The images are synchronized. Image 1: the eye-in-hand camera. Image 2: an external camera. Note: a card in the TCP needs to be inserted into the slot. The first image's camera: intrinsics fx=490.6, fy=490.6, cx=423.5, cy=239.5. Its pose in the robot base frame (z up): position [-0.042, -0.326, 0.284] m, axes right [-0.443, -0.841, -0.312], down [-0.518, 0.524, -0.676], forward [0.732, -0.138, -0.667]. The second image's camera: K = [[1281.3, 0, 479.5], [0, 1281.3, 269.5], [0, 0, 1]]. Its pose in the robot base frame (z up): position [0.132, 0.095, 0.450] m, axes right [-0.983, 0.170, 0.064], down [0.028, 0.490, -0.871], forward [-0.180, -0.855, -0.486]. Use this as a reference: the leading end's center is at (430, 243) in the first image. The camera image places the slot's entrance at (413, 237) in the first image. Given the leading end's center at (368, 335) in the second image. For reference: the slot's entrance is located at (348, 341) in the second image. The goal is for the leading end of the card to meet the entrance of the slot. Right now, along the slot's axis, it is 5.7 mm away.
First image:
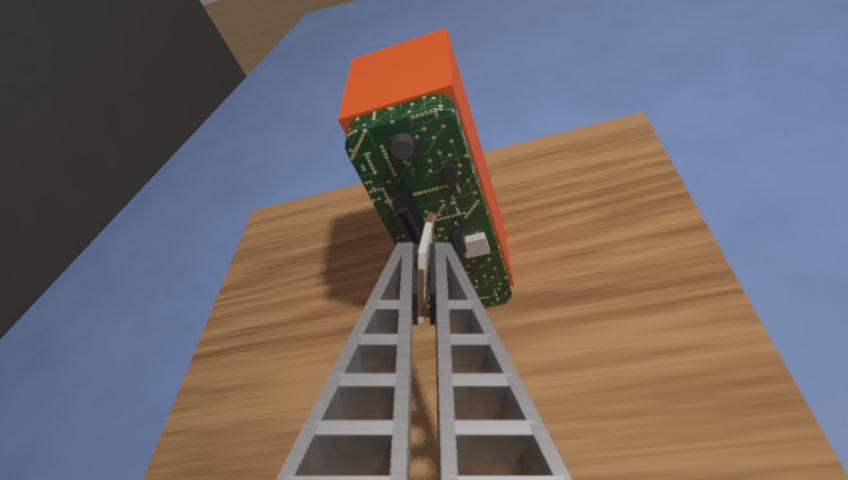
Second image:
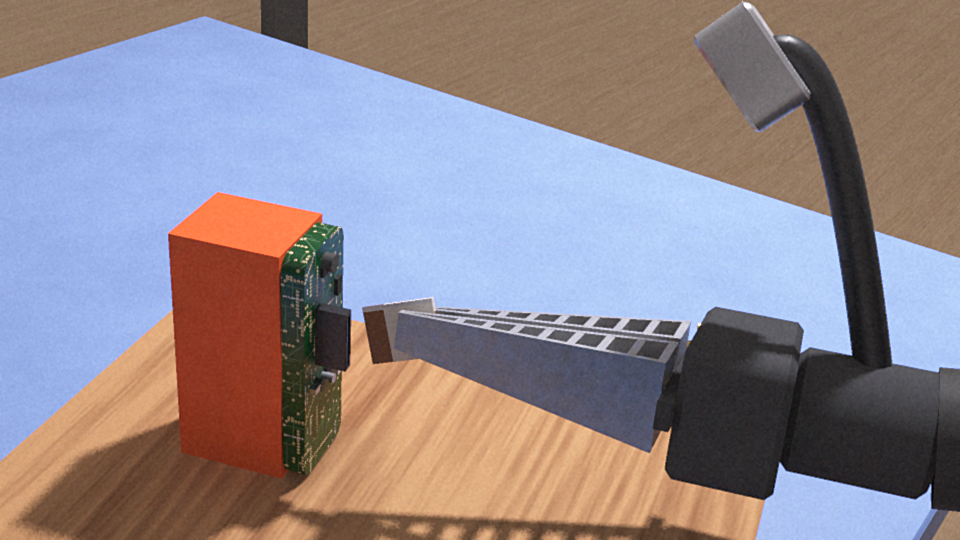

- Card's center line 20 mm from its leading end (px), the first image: (425, 270)
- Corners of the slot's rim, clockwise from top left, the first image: (398, 214), (405, 212), (426, 258), (420, 259)
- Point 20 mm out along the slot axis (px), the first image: (412, 278)
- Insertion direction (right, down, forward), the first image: [-0.01, -0.70, 0.71]
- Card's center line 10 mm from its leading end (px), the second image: (389, 332)
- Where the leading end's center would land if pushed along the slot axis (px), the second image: (355, 332)
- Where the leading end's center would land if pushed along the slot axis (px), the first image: (430, 232)
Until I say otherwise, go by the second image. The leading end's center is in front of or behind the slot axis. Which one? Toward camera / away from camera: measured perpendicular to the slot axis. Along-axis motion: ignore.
Behind
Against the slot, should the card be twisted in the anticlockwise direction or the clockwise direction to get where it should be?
anticlockwise
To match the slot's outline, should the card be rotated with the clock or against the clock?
against
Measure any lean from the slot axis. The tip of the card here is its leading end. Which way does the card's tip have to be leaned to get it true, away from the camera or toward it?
Toward
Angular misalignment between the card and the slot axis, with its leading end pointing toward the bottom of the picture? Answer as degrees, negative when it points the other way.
18
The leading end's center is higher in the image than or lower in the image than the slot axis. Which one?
Higher
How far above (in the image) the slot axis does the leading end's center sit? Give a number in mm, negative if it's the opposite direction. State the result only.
4
